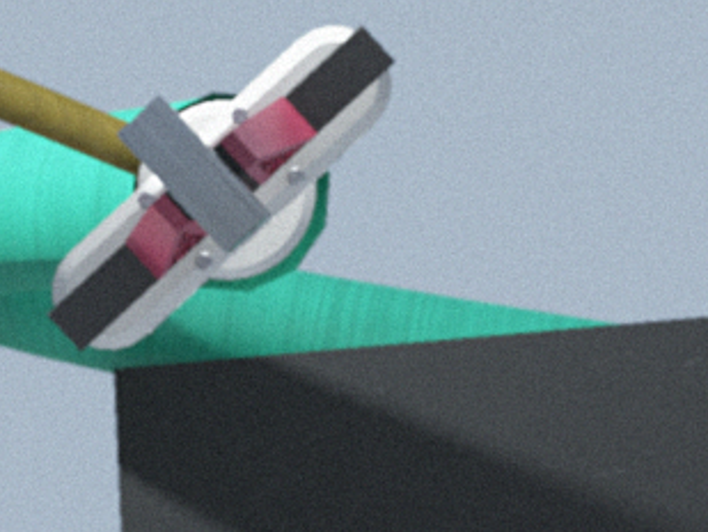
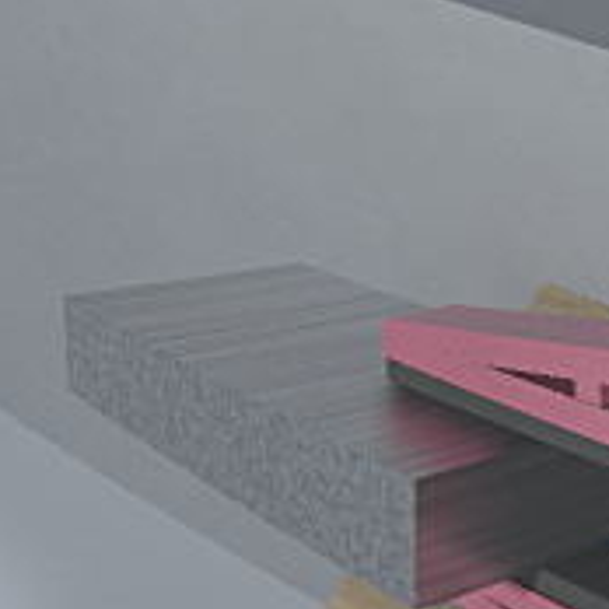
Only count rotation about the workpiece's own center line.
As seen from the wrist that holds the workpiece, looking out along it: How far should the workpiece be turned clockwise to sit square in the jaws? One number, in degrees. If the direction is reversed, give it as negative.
0

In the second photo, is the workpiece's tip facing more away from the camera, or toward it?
Away

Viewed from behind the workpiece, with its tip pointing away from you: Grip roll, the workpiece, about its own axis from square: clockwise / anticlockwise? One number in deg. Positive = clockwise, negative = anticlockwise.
0
